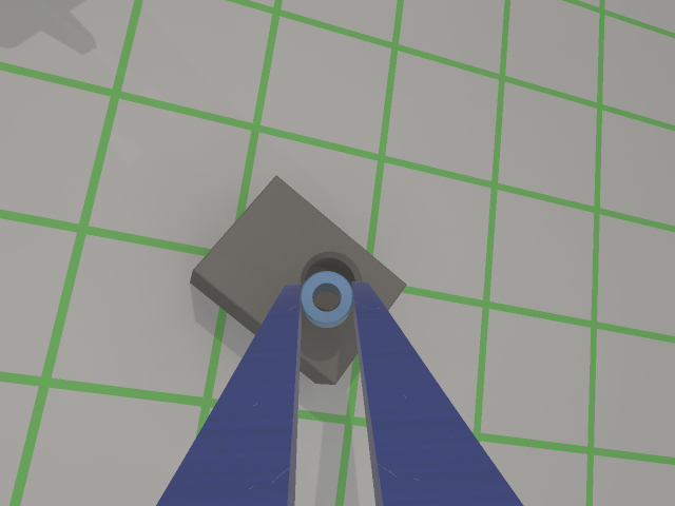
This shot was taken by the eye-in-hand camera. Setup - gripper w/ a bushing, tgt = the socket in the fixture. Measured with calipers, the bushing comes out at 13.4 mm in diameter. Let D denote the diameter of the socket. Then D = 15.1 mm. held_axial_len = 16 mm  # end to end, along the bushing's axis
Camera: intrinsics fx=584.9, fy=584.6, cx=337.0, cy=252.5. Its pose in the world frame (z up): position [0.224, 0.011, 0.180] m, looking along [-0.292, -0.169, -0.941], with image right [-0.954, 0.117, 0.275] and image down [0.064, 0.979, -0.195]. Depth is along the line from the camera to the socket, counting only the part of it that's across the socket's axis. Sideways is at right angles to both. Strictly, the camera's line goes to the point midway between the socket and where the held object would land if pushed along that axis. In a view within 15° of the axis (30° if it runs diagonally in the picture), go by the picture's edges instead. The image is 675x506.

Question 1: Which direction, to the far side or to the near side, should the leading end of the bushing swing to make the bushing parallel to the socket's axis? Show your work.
Leading end at [327, 303]
10 mm back along its center line: [326, 299]
If it were straight, that would be at [337, 299]
The difference has a component of 8.9 px to the near side
At about 3.69 px/mm, that's 8.9 / 3.69 = 2.4 mm
Its back end leans asin(2.4 / 10) = 14° that way, so its leading end points to the far side
=> near side
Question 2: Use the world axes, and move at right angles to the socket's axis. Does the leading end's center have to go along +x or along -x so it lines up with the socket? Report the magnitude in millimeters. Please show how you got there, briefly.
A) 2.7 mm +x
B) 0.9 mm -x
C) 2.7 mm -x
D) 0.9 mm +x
Move toward the bottom of the picture ≈ -4.5 mm, along [-0.35, 0.94, 0.00]
Move to the far side ≈ 4.5 mm, along [-0.94, -0.35, 0.00]
x: -4.5 × -0.35 + 4.5 × -0.94 = -2.7 mm
=> C
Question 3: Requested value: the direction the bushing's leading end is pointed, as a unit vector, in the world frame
[-0.26, 0.01, -0.96]
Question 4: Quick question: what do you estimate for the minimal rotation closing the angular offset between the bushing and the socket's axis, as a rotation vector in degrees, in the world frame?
[-1, -15, 0]
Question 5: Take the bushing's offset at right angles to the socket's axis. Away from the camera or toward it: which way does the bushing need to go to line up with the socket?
away
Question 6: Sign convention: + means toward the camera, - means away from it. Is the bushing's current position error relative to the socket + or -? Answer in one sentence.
The error is +.
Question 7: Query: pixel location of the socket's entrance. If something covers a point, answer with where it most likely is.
[331, 283]
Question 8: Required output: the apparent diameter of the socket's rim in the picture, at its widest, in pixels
53 px
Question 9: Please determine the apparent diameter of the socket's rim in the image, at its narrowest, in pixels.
51 px
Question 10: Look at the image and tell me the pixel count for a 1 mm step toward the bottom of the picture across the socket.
3.5
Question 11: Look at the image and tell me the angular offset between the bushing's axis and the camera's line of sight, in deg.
6 deg
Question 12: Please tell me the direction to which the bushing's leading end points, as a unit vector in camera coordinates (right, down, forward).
[-0.01, 0.18, 0.98]
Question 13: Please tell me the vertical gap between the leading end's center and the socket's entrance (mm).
1.9 mm
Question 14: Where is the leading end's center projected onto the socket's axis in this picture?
[333, 282]
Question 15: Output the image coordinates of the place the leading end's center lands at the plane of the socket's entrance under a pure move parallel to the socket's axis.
[325, 304]
